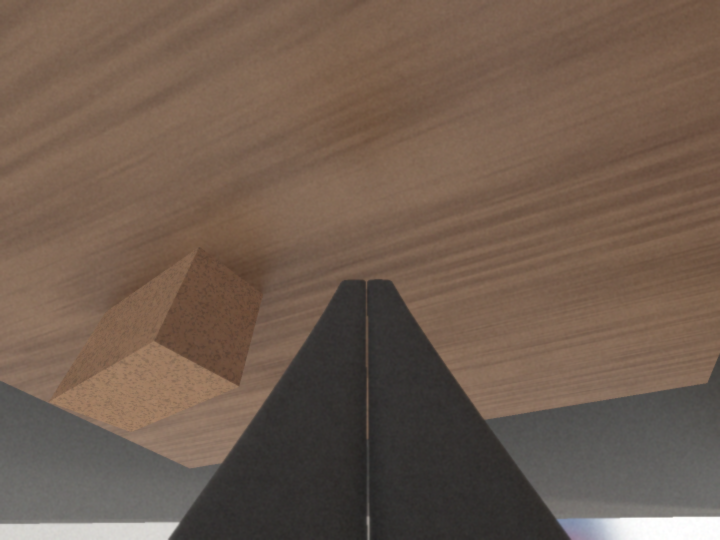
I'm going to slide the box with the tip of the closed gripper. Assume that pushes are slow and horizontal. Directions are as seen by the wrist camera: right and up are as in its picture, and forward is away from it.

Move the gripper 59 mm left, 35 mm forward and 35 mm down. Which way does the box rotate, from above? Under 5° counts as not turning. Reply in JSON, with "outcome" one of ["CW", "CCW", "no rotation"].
{"outcome": "CW"}

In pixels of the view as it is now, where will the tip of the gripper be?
(195, 384)

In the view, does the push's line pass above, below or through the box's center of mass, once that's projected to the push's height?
Below it

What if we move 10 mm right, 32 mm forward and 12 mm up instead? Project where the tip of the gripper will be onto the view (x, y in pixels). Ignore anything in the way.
(395, 248)

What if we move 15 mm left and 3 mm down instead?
(307, 299)

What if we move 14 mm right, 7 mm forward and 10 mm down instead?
(419, 323)

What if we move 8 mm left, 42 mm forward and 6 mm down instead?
(342, 297)
